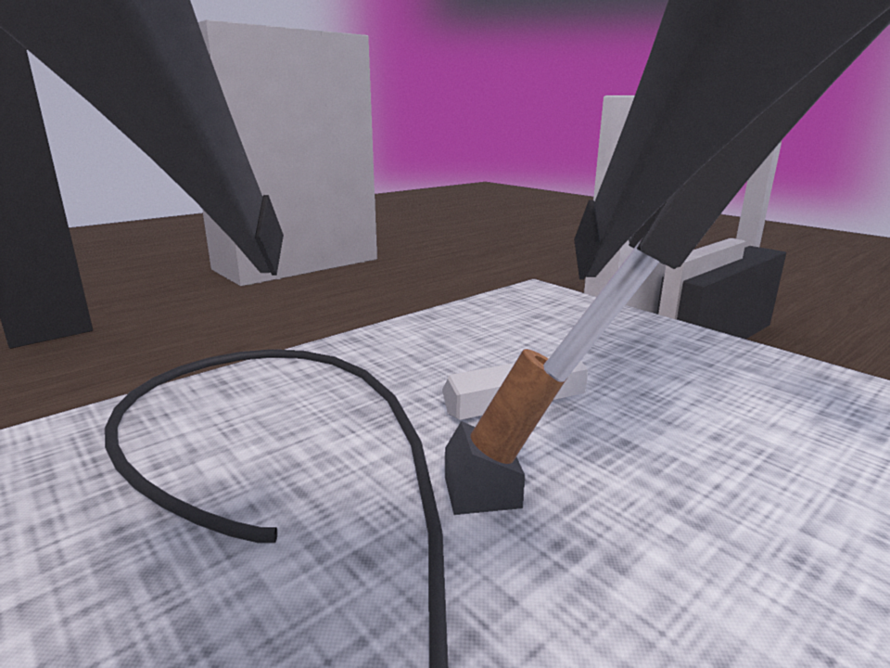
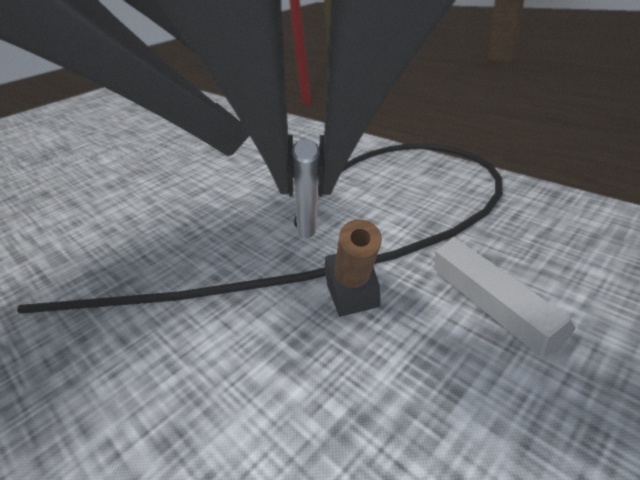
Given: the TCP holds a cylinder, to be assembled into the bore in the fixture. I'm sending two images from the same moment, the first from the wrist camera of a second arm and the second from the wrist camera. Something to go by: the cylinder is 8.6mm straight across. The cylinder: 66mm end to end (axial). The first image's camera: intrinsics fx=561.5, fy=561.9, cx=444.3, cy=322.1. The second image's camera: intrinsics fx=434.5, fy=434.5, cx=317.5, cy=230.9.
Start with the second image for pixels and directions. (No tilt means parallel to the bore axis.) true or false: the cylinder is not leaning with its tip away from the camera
false
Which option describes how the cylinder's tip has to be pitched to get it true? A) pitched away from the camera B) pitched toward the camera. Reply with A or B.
B
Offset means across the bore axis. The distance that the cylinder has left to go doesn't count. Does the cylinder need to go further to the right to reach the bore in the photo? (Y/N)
Y
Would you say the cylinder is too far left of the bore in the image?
Yes
